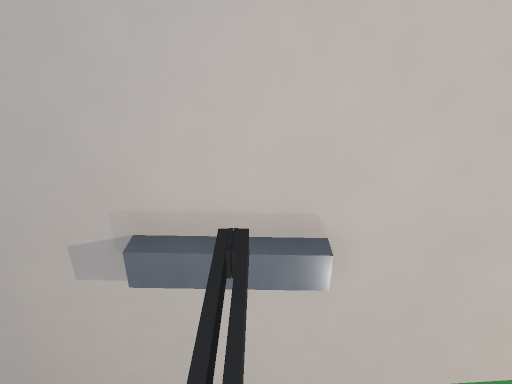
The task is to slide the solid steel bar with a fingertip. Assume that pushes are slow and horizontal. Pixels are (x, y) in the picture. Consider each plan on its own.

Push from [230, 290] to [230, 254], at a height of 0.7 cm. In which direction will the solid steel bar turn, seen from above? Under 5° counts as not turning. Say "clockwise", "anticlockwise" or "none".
none

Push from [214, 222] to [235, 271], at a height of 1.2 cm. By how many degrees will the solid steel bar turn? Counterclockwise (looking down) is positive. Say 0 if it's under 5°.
0
